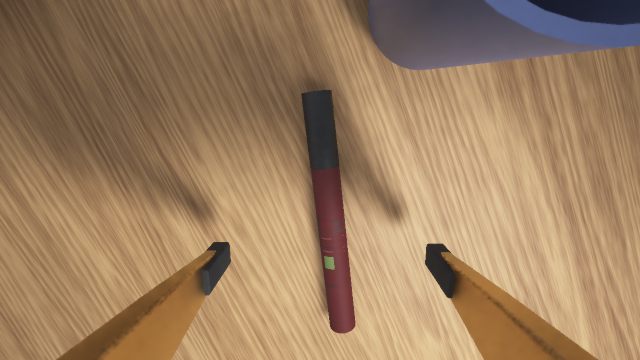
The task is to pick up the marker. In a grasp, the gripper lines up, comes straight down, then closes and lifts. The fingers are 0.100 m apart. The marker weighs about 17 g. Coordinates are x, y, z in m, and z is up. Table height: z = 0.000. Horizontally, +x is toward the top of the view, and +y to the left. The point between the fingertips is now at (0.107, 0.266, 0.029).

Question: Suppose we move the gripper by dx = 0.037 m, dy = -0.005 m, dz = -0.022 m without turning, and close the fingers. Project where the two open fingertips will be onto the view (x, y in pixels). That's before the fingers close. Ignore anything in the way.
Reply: (246, 174) and (426, 174)

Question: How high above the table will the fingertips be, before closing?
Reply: 0.007 m

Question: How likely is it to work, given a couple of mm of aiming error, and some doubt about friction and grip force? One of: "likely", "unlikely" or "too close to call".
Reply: likely
